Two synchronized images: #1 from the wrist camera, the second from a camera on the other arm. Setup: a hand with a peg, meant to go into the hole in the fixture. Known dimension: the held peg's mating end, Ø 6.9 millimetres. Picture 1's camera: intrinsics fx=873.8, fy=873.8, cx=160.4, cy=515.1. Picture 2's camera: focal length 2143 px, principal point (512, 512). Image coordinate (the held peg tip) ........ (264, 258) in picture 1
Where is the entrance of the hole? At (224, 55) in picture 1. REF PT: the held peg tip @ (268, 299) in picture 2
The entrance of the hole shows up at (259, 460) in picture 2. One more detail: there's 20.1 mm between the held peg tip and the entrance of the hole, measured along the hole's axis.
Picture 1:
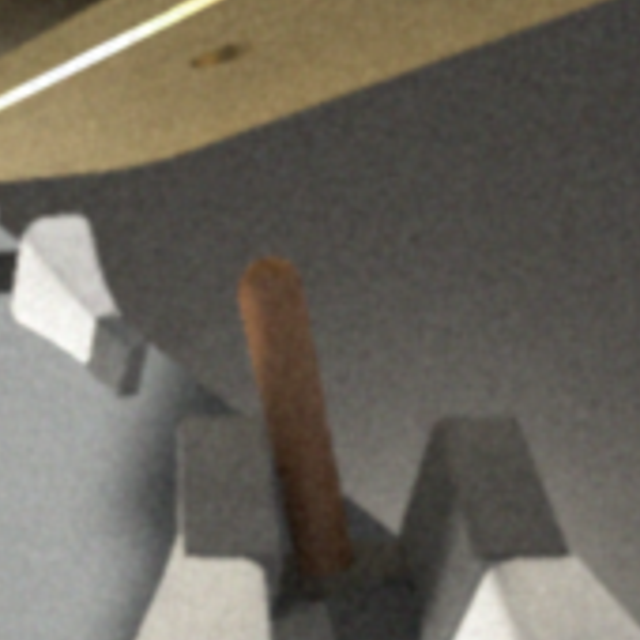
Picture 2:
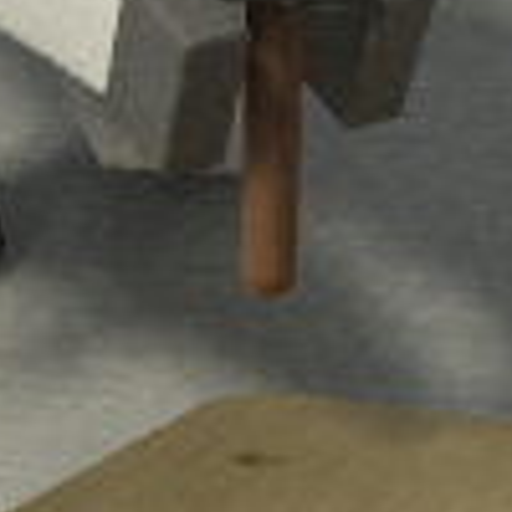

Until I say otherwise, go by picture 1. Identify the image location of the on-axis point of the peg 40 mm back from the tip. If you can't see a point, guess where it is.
(333, 607)

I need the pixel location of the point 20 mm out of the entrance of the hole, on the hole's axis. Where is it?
(263, 257)

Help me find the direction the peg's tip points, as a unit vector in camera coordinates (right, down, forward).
[-0.23, -0.95, -0.22]

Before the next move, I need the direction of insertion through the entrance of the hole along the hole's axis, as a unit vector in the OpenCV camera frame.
[-0.23, -0.94, -0.26]

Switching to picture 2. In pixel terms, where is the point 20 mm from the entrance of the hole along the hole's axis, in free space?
(267, 299)

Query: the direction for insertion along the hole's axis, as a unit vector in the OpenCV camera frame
[-0.08, 0.97, 0.24]

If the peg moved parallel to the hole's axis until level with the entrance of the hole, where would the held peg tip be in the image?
(259, 460)

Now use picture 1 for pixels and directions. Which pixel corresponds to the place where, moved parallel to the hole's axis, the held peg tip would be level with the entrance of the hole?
(224, 55)

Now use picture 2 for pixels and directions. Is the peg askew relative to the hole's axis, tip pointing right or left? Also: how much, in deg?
Right, 1°

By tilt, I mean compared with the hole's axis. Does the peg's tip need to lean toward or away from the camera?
It needs to lean away from the camera.

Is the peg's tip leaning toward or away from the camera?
It's leaning toward the camera.
